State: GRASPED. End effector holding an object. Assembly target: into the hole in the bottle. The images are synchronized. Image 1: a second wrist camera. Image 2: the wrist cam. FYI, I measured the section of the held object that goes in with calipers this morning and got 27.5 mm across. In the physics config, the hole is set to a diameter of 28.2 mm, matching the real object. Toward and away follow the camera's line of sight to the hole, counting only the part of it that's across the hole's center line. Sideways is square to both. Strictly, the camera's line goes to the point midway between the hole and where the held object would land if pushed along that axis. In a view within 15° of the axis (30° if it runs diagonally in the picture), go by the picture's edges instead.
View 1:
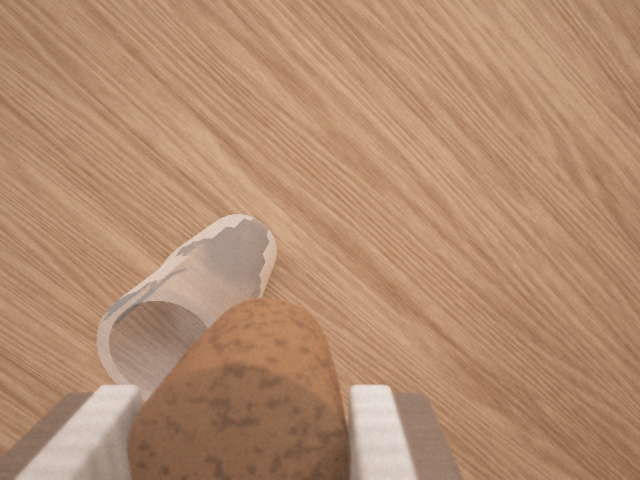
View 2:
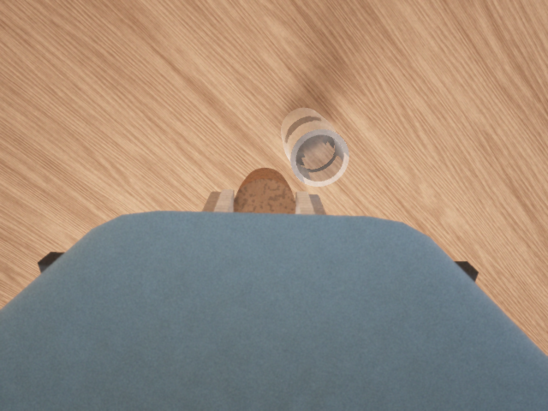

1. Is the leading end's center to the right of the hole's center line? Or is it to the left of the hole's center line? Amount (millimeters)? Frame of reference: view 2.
left, 33.6 mm

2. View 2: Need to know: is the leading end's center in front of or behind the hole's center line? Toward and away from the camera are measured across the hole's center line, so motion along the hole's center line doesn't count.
behind

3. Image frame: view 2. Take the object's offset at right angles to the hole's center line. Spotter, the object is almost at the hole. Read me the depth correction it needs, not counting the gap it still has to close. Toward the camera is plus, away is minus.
+2.3 mm
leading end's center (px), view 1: (268, 353)
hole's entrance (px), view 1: (162, 349)
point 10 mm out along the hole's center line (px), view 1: (144, 373)
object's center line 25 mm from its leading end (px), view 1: (240, 461)
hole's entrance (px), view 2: (319, 159)
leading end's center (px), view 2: (265, 189)
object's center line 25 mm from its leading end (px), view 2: (264, 208)
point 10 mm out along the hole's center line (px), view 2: (322, 163)
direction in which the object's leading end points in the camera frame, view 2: [-0.02, -0.41, 0.91]
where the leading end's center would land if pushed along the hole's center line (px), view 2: (265, 176)
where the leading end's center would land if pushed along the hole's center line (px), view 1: (279, 307)
